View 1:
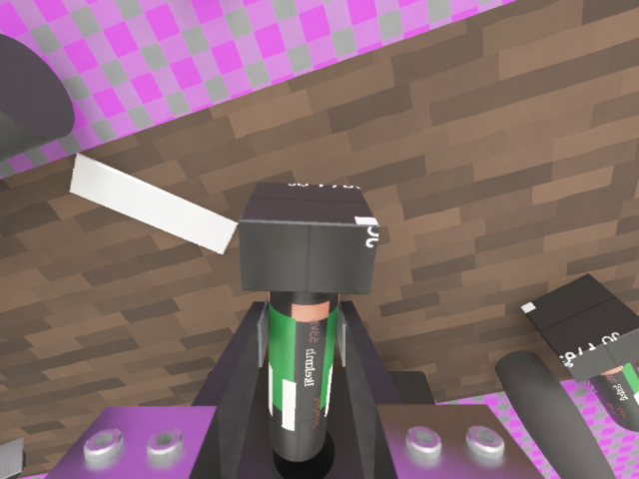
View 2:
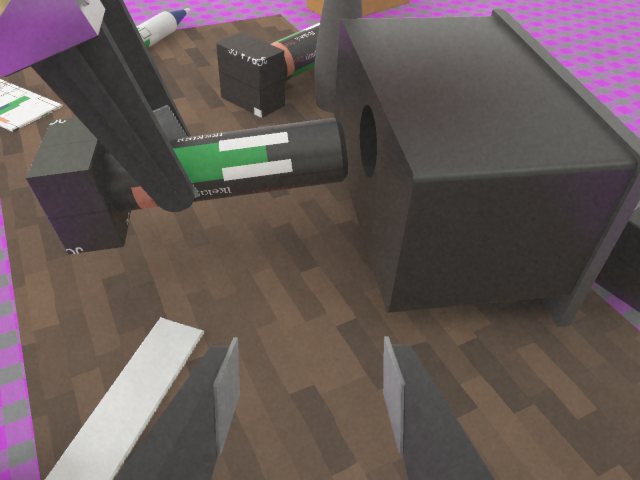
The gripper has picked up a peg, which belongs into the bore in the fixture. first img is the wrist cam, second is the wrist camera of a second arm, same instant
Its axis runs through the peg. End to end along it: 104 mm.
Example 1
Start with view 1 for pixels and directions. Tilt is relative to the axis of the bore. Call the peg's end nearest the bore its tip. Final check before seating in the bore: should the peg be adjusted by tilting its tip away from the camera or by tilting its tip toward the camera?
It should be adjusted by tilting its tip 7° away from the camera.
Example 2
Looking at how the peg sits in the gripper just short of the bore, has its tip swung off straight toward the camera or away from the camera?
Its tip has swung 7° toward the camera.
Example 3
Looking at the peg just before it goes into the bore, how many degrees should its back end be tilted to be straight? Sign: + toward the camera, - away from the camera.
+7°
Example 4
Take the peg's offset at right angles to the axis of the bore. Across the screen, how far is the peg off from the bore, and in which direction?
3 mm to the left
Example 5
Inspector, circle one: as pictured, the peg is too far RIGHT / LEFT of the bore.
Left
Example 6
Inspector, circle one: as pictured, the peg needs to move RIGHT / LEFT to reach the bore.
Right
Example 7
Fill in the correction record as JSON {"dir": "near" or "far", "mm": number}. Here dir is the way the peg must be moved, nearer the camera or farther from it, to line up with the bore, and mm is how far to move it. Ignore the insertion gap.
{"dir": "near", "mm": 1}
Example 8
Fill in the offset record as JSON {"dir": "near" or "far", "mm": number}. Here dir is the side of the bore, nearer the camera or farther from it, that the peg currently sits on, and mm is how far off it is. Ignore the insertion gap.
{"dir": "far", "mm": 1}
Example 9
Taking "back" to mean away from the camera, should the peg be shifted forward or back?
forward
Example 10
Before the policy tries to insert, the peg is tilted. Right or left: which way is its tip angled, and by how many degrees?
Left, 2 degrees
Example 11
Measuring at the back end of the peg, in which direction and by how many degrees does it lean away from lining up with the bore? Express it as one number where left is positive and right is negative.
-2°
